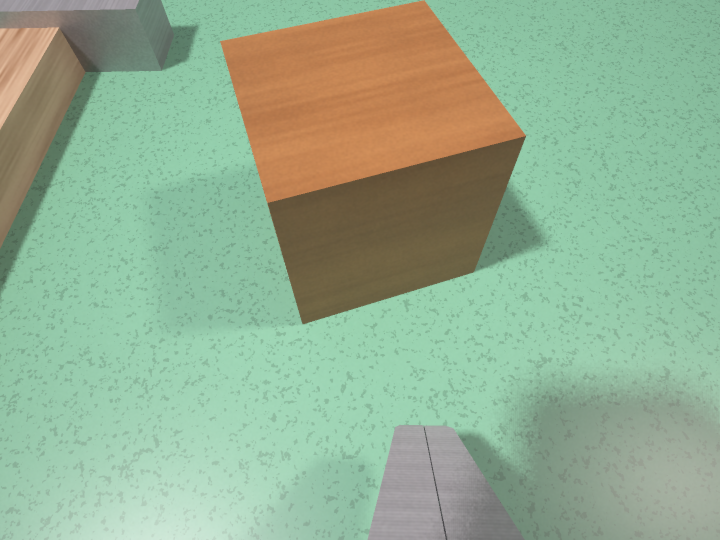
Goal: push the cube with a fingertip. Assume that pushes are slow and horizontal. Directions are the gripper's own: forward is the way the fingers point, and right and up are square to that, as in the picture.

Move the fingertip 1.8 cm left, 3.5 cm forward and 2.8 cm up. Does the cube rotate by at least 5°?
Yes

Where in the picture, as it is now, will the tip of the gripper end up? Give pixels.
(338, 236)

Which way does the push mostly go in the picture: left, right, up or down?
up

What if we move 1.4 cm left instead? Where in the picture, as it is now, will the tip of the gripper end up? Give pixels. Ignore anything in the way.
(346, 431)

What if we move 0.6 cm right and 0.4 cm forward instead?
(453, 421)
